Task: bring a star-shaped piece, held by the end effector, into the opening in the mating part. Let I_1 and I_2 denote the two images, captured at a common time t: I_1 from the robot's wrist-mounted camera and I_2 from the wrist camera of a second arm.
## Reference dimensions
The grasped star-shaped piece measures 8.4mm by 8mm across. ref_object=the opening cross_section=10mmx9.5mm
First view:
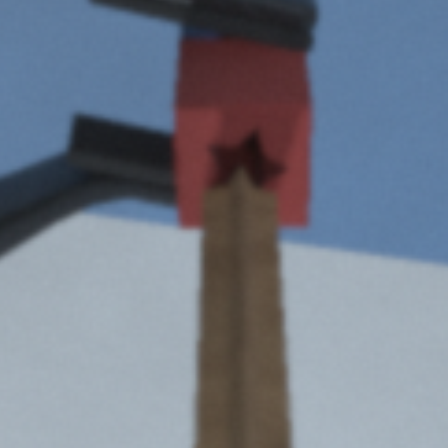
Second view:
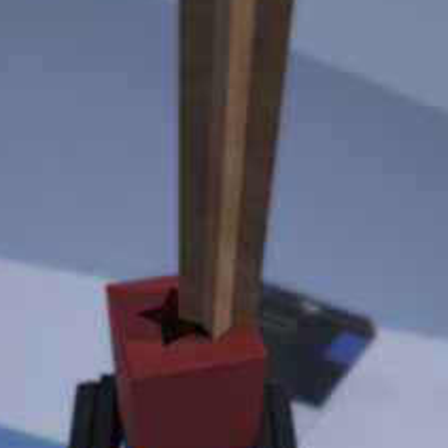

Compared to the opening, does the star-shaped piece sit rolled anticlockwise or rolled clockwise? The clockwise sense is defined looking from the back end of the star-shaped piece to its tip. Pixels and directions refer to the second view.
anticlockwise
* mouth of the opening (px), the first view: [243, 170]
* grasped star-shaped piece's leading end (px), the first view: [239, 203]
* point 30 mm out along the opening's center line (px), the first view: [246, 309]
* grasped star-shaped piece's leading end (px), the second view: [218, 312]
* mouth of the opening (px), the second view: [182, 316]
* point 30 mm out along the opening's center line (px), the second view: [184, 20]
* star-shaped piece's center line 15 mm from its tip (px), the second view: [225, 191]
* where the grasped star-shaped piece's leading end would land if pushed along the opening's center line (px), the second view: [218, 314]
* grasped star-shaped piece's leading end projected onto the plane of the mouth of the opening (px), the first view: [239, 202]
